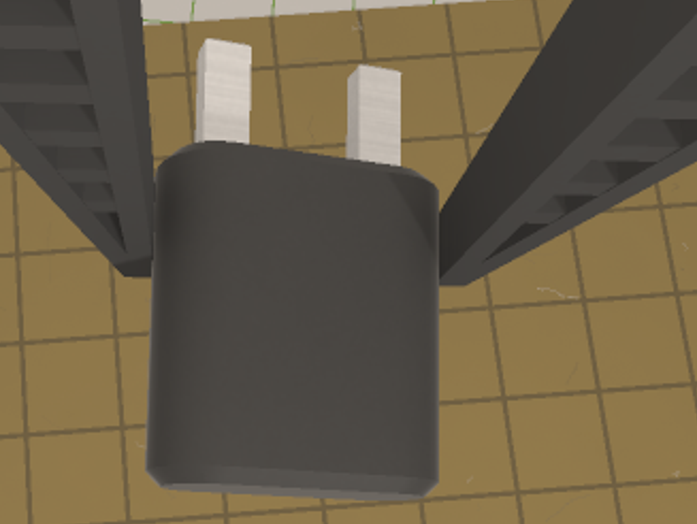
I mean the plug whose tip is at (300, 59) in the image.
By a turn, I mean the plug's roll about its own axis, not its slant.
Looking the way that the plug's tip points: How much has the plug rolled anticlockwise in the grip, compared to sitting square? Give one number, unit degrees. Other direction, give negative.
-15
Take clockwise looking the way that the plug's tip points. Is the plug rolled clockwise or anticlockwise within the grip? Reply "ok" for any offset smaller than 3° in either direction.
Clockwise
